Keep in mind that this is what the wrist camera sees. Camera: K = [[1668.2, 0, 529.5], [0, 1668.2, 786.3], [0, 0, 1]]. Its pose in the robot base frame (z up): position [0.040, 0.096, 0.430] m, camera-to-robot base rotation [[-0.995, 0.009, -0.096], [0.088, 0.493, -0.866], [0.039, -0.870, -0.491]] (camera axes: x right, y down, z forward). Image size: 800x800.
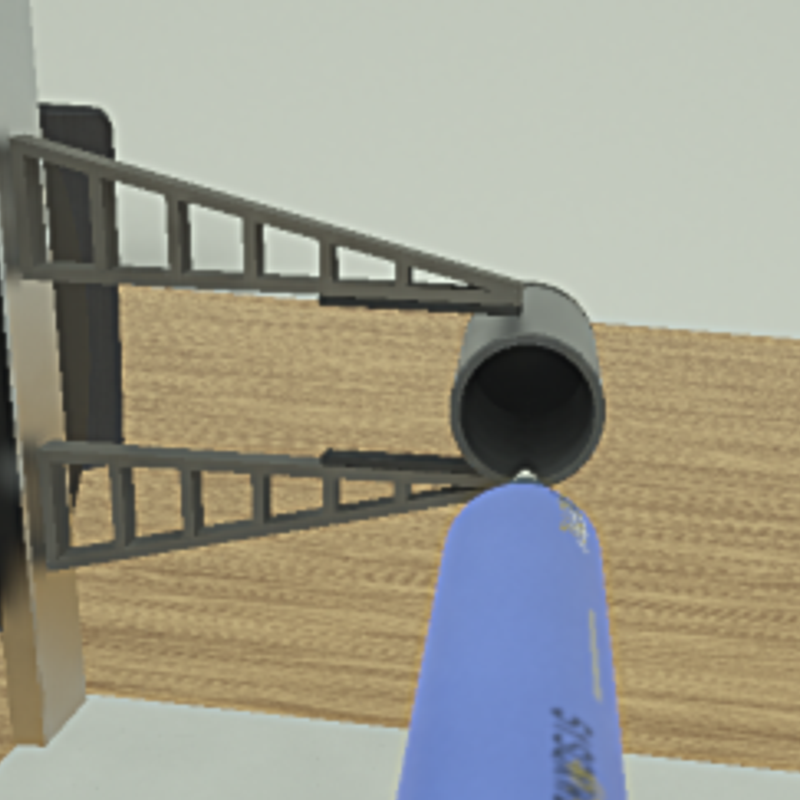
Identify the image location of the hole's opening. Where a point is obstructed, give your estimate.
[527, 413]

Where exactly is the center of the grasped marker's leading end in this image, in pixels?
[525, 477]

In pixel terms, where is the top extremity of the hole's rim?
[527, 344]

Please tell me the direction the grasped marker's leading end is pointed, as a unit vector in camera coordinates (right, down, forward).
[0.01, -0.42, 0.91]

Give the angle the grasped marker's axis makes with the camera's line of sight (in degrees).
14

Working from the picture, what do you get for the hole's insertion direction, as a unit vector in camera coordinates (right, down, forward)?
[0.01, -0.43, 0.91]

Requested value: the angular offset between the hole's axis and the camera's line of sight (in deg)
13

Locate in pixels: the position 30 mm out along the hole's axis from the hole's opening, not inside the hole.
[525, 467]

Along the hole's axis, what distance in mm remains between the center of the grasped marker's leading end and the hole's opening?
Can't tell exactly when looking along the axis: about 15 to 40 mm. A side view would help.

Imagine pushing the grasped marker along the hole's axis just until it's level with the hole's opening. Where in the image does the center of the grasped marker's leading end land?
[526, 443]

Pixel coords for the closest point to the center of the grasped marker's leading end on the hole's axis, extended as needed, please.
[526, 445]

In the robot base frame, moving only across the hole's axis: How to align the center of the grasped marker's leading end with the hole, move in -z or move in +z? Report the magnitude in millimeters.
4.2 mm +z

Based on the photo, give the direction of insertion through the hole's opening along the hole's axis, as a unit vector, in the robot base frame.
[-0.10, -0.99, -0.07]

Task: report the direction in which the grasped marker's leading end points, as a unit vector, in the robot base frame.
[-0.10, -0.99, -0.08]

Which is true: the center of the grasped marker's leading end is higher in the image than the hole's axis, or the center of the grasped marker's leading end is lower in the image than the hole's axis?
Lower

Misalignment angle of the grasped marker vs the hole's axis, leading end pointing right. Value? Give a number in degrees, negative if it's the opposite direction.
0
